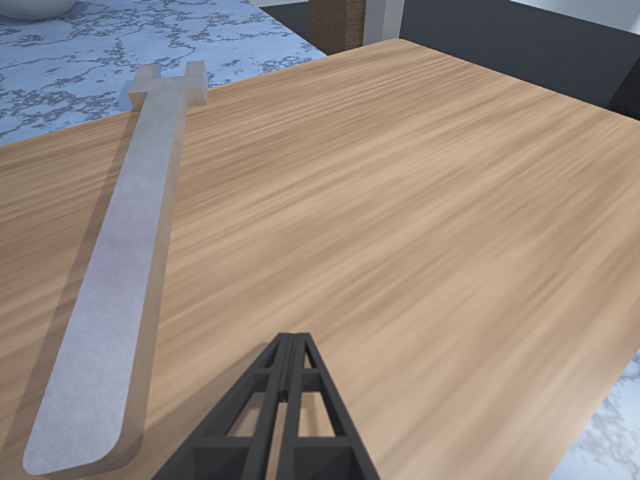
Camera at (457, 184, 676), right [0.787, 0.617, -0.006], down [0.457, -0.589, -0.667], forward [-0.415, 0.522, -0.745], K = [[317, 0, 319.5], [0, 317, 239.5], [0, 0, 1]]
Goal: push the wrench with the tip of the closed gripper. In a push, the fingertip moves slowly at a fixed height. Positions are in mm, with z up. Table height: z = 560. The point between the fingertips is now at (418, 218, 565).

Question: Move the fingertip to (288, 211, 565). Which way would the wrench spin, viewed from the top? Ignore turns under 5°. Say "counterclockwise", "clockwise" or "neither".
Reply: clockwise
